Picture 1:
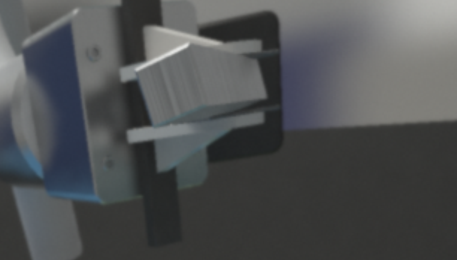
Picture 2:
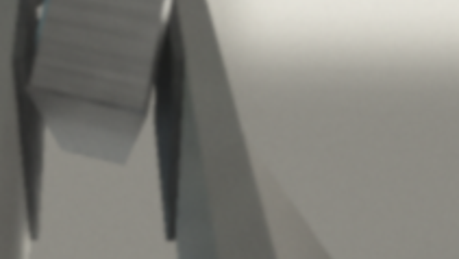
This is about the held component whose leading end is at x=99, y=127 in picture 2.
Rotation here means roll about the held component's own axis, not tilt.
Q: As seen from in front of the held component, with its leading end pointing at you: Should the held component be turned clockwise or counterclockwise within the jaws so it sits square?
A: Clockwise
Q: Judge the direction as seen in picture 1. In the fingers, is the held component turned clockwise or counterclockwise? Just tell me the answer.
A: Counterclockwise
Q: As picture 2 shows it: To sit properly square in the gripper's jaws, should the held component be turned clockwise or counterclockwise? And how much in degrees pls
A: 13° counterclockwise
